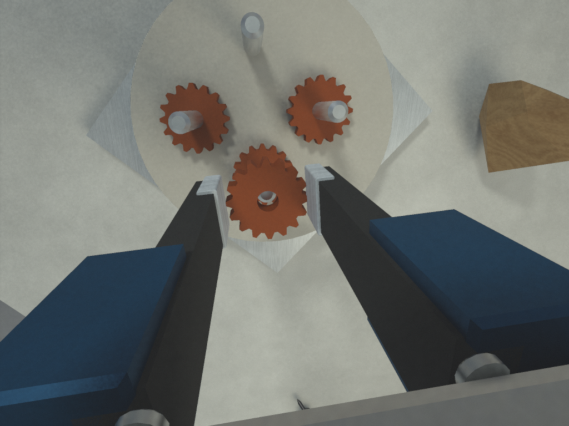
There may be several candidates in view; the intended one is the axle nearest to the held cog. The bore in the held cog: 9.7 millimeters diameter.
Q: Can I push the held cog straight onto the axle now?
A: Yes. It's lined up and straight, so guide it straight on.
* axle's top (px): [266, 194]
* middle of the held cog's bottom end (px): [266, 195]
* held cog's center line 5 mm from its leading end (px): [267, 198]
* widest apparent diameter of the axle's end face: 12 px
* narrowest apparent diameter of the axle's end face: 12 px
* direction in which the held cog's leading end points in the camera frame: [-0.11, -0.36, 0.93]
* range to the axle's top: 14.1 cm
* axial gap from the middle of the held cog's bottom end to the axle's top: 2 mm
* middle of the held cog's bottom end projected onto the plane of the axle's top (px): [266, 194]
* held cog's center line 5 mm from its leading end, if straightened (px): [267, 198]
